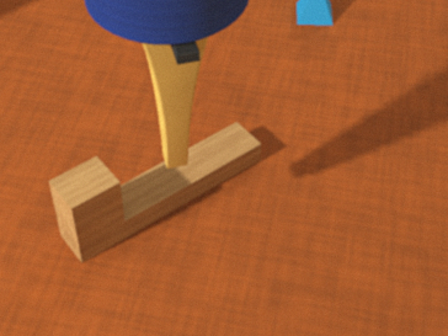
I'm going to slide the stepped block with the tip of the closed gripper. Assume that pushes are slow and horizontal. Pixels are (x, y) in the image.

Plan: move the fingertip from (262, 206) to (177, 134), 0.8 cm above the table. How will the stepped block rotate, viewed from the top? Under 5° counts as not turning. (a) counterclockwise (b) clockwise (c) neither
a
